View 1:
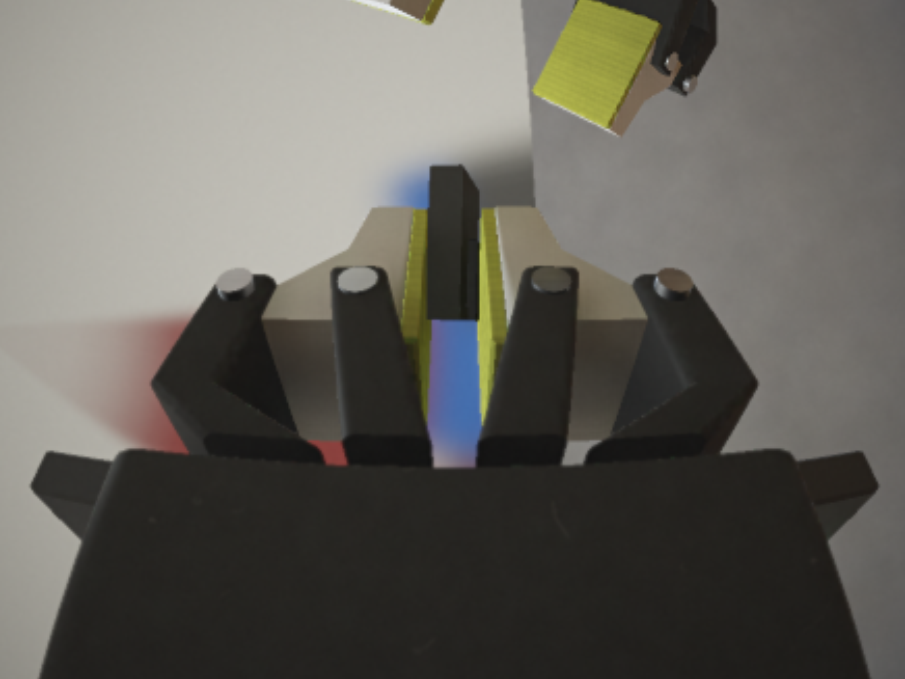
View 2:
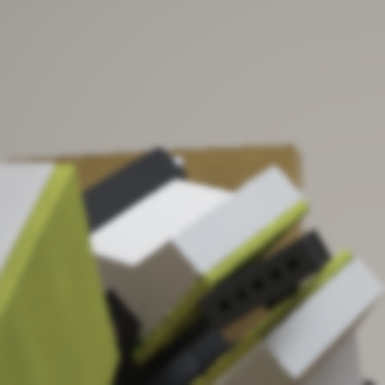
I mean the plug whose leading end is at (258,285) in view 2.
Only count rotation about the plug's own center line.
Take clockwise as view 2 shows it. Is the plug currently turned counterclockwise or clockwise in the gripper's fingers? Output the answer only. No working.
Clockwise

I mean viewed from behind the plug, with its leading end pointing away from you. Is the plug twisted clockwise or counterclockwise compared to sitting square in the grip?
Counterclockwise
